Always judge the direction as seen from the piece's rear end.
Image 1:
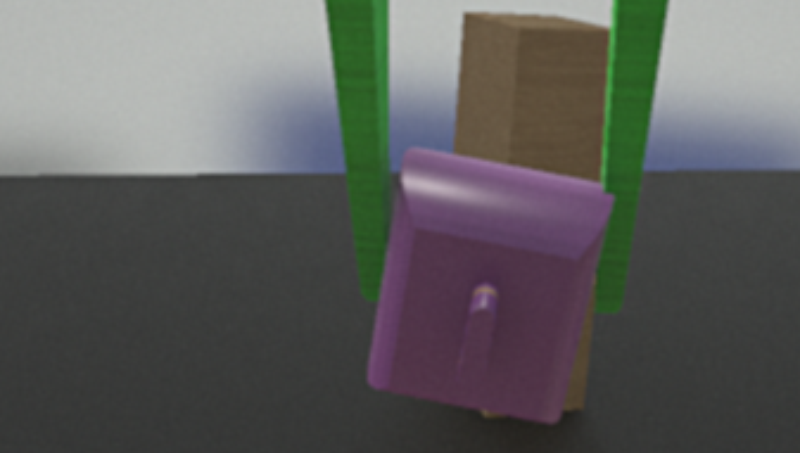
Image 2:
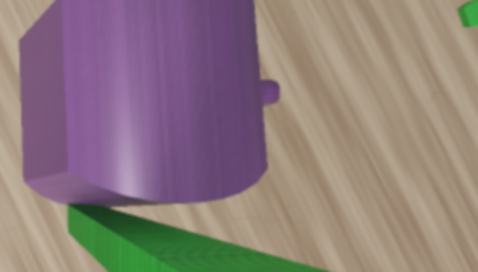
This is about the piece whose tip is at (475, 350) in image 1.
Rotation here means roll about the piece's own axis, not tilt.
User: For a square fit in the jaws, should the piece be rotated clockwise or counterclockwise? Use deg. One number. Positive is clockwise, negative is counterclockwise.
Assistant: 9.2

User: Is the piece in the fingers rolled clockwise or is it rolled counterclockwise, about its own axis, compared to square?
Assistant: Counterclockwise
